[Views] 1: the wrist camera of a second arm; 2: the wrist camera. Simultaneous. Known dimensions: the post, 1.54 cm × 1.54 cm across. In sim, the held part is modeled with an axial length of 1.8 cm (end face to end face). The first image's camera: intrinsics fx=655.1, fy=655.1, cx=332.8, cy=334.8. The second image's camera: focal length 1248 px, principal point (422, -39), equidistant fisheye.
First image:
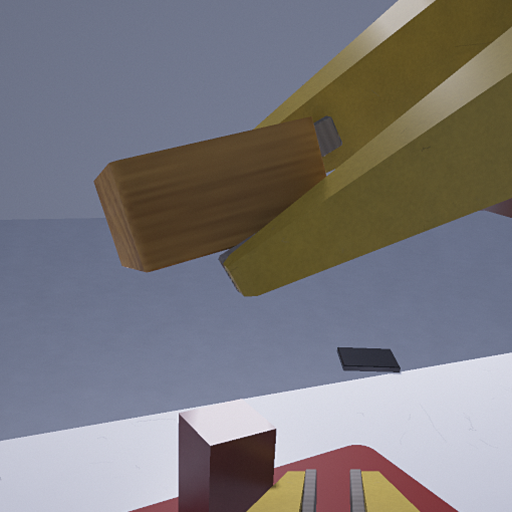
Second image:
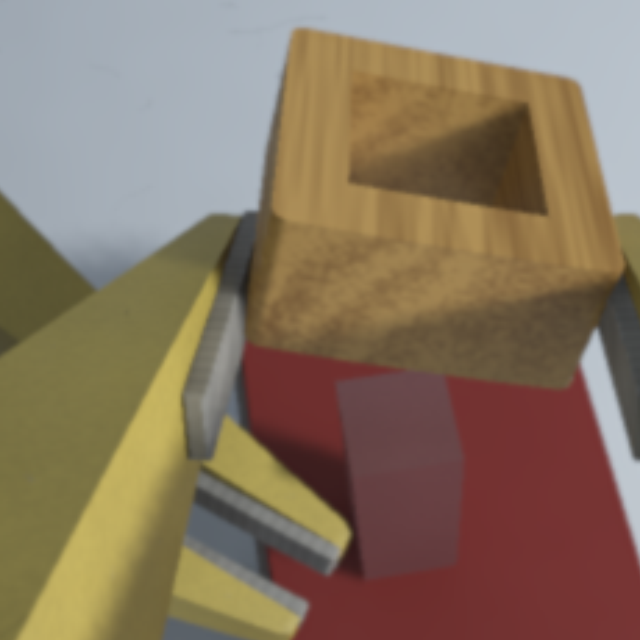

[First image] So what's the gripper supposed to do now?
Tilt the held part's upper end 18° to the right and 9° nearer to the camera, pivoting on its bottom. Twist it 11° anticlockwise, as seen from its upper end. Move the held part 2.1 mm to the right. Then slide it straight on.
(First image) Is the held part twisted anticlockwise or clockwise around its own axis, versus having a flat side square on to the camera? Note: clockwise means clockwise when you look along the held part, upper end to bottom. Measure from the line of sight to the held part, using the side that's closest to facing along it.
anticlockwise
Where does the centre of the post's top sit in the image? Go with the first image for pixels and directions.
(227, 420)
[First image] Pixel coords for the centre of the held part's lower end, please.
(222, 243)
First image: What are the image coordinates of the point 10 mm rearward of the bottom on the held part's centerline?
(207, 192)
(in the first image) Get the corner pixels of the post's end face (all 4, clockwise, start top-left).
(178, 412), (241, 398), (276, 428), (210, 445)
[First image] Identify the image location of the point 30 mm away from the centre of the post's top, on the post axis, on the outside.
(231, 285)
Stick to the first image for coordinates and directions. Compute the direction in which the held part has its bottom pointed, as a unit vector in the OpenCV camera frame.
[0.25, 0.94, 0.24]
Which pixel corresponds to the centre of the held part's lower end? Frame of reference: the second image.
(407, 260)
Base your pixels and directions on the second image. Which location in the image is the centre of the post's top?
(398, 420)
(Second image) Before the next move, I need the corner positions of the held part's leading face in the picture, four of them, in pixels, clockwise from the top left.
(266, 143), (538, 191), (572, 392), (242, 345)
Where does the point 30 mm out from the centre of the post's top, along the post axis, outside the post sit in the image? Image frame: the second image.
(394, 309)
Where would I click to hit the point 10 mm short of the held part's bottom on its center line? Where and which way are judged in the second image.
(428, 195)
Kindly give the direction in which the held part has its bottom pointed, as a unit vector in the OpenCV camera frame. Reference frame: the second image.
[-0.24, 0.86, 0.45]
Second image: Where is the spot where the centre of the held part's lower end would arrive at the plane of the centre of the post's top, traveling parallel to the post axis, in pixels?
(409, 409)
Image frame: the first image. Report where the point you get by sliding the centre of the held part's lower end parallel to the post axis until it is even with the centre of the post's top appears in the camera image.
(217, 418)
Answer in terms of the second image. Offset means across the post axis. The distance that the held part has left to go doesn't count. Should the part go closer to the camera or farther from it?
Closer
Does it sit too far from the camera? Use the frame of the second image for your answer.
Yes.
